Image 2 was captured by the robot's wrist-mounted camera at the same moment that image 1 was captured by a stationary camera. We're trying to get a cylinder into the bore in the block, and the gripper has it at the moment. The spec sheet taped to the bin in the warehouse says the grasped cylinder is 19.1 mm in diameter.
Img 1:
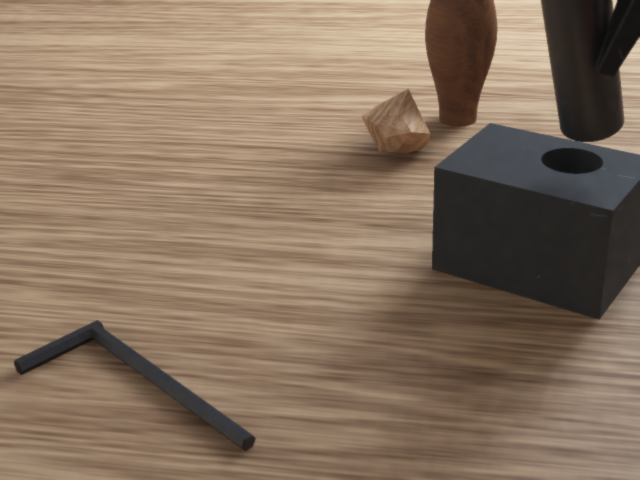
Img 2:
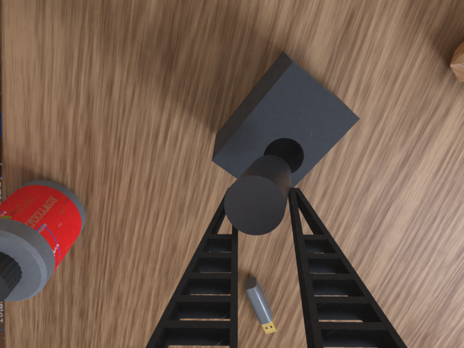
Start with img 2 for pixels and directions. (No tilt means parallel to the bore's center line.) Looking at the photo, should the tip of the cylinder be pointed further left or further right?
It should be pointed further left.

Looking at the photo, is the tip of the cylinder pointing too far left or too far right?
It's pointing too far right.

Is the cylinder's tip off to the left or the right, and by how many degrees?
The right, 6°

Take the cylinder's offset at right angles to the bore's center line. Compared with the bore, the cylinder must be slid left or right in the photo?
Right

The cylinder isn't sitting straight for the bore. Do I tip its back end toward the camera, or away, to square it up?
Away
